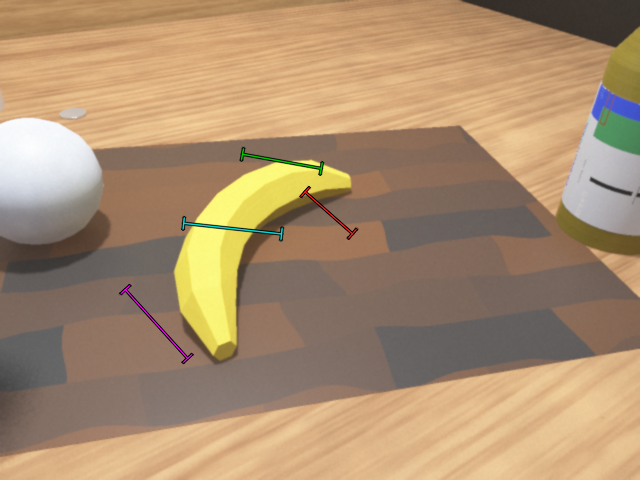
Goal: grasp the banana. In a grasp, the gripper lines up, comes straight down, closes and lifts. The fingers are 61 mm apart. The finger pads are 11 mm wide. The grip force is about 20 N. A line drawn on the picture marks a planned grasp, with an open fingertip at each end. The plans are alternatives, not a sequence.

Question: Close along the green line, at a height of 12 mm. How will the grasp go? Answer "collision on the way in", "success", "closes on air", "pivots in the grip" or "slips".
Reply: collision on the way in

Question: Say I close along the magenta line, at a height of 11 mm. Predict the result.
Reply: The fingers miss it, and close on air.
